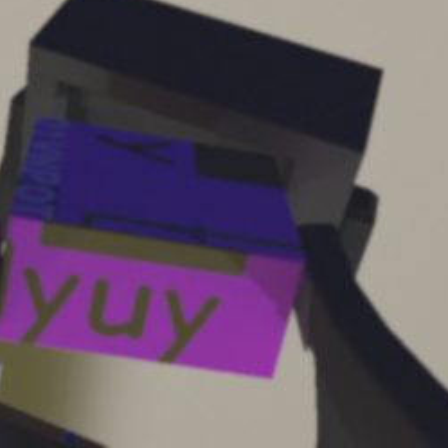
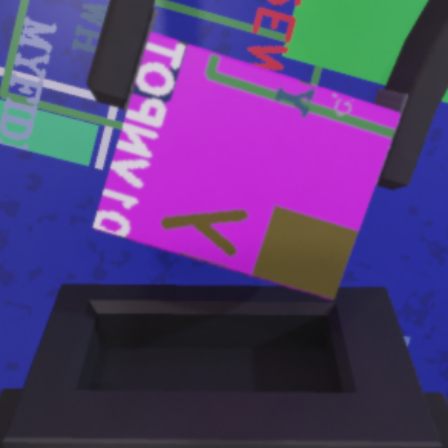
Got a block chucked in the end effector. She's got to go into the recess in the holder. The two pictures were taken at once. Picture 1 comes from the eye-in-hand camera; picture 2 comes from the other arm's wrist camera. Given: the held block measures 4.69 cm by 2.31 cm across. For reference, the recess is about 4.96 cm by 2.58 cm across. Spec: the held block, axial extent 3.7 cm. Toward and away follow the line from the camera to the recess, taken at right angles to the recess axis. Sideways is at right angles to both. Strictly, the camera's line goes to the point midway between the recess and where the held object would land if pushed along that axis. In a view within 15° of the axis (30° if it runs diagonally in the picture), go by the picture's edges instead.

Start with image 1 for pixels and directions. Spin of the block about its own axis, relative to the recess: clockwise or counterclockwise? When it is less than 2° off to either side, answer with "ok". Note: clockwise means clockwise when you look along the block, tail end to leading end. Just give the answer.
ok

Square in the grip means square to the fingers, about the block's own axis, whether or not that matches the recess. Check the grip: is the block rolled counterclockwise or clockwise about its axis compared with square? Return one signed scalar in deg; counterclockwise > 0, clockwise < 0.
-11

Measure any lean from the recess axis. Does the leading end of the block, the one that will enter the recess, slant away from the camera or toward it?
away

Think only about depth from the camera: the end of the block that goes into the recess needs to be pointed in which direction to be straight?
Toward the camera

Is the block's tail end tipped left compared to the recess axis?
no

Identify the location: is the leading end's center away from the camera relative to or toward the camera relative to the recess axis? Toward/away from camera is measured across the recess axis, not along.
toward

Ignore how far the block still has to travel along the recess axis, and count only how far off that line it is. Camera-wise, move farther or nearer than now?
Farther
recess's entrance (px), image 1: (163, 170)
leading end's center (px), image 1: (145, 187)
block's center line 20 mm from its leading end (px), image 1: (145, 242)
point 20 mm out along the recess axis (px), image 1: (131, 232)
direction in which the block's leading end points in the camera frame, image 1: [-0.01, -0.31, 0.95]
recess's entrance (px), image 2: (210, 342)
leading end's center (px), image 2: (213, 251)
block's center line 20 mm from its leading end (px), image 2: (244, 156)
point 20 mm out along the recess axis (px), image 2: (210, 255)
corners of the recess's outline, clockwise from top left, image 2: (96, 305), (327, 307), (344, 385), (74, 382)
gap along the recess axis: 15.8 mm
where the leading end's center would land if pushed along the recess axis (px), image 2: (213, 316)
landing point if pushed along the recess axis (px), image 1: (170, 139)

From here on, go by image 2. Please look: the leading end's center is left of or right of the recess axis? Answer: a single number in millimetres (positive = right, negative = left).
+0.5

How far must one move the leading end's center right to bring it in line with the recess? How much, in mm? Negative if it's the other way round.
-0.5

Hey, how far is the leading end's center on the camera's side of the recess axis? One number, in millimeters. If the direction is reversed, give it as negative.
-9.0

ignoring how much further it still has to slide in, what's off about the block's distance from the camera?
it's too far
